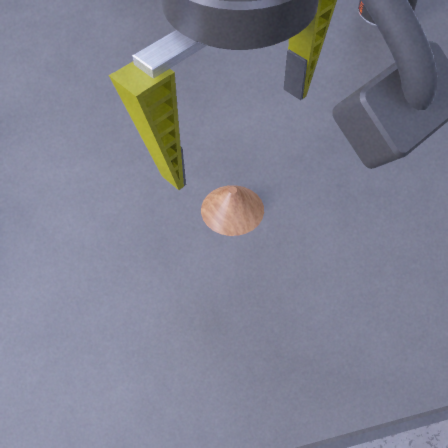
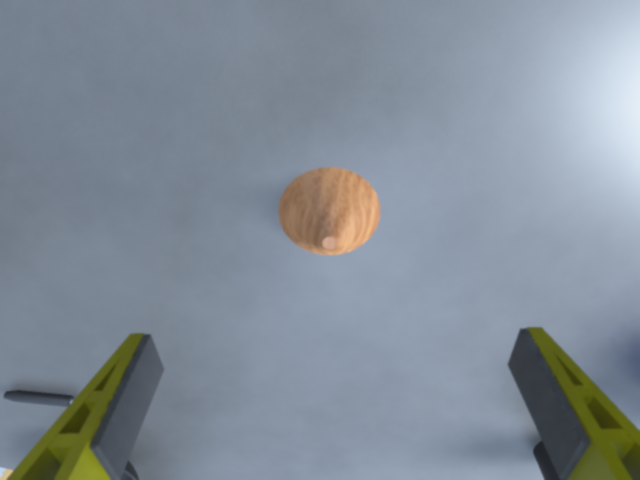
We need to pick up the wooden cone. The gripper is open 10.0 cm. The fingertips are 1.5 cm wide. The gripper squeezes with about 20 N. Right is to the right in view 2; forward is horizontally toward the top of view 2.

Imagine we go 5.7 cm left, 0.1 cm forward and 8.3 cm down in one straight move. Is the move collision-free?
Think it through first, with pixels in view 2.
Path of the gripper's tip: (333, 348) to (205, 202)
Height above the table: 8.3 cm to 0.0 cm
After 7.9 cm, a finger hits the wooden cone at (345, 236).
Answer: No
